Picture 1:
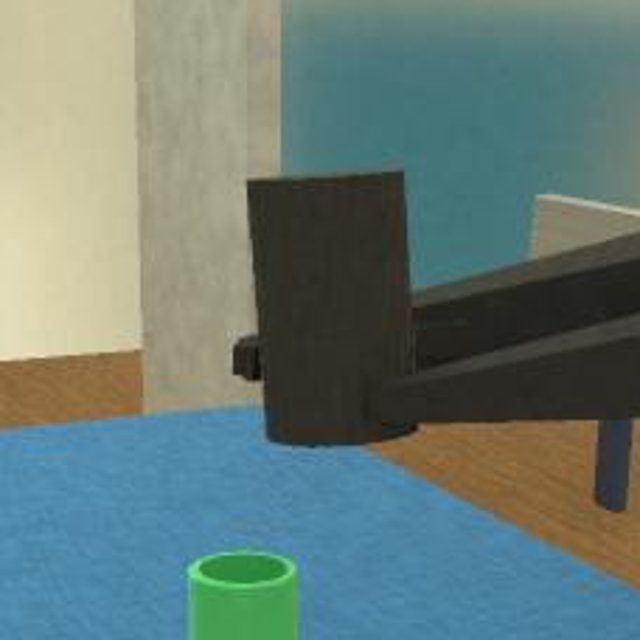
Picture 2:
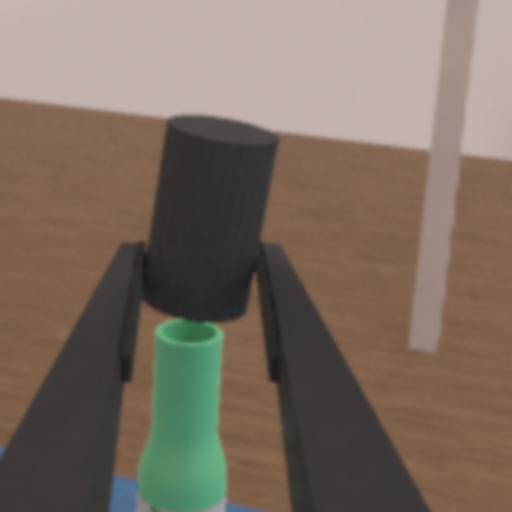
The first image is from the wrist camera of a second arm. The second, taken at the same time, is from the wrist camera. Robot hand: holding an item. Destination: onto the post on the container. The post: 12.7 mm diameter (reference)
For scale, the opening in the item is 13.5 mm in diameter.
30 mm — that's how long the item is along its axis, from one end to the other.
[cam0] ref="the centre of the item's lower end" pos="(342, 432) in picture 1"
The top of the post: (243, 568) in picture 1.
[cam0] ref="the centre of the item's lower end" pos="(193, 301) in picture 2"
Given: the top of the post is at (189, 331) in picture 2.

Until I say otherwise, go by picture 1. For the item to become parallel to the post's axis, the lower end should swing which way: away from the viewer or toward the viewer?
away
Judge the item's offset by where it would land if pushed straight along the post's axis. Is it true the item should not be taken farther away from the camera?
Yes
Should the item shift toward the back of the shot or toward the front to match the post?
Toward the front
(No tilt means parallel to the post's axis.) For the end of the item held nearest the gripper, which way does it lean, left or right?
left
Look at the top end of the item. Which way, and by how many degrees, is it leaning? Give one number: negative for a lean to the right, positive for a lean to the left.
+5°
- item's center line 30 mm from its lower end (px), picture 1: (325, 177)
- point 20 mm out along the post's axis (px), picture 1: (242, 399)
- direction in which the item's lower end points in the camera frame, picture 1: [0.06, 0.96, 0.27]
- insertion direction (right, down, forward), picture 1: [-0.02, 0.94, 0.34]
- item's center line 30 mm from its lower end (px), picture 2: (222, 130)
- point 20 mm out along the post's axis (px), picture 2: (193, 230)
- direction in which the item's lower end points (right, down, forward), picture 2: [-0.16, 0.95, 0.28]
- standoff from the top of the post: 13.0 mm
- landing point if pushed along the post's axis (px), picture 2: (190, 371)
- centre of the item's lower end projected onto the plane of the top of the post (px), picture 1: (340, 535)
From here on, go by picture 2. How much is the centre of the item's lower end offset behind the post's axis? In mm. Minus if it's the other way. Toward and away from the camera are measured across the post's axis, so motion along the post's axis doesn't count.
-17.1
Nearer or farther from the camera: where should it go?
farther
